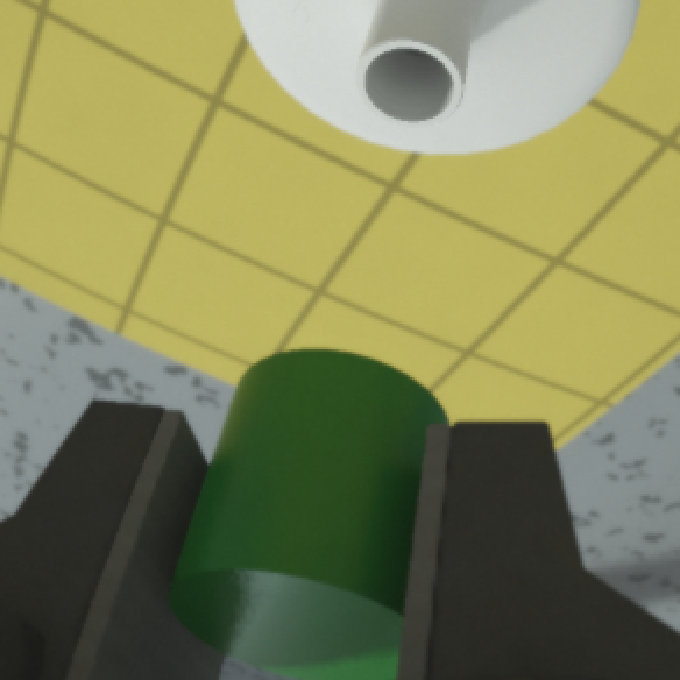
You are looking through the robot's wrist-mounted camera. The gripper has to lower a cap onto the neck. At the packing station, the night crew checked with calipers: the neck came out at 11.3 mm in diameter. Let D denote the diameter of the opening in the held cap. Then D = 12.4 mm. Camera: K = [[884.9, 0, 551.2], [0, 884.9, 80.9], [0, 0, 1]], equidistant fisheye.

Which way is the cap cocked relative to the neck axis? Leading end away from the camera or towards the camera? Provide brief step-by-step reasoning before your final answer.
If it were straight, the cap would be seen about 59° from end-on
It's seen about 53° from end-on
Its tail end leans 59 - 53 = 6° towards the camera, so its leading end points away from the camera
Answer: Away
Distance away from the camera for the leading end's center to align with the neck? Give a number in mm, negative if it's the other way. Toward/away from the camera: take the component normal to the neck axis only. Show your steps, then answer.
Leading end at (342, 420), neck at (408, 85)
Gap along the axis ≈ 36.4 mm
Pushed straight on, it lands at (402, 123)
Its miss has a component of 37.6 px away from the camera
Scale that way ≈ 7.7 px/mm
Offset = 37.6 / 7.7 = 4.9 mm
Answer: -4.9
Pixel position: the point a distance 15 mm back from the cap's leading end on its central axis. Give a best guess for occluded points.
(305, 593)
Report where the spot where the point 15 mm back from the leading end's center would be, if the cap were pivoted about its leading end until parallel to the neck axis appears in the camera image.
(311, 603)
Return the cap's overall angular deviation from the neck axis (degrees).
6°
